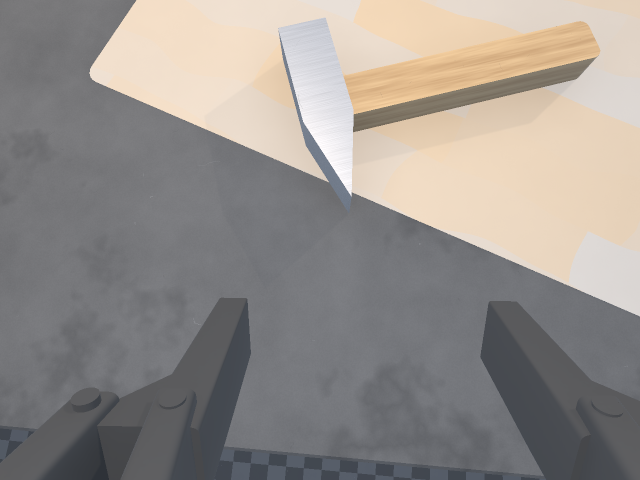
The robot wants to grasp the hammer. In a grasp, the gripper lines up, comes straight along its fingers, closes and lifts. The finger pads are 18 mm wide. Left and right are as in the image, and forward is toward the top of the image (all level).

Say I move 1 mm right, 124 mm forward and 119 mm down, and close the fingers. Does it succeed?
No.
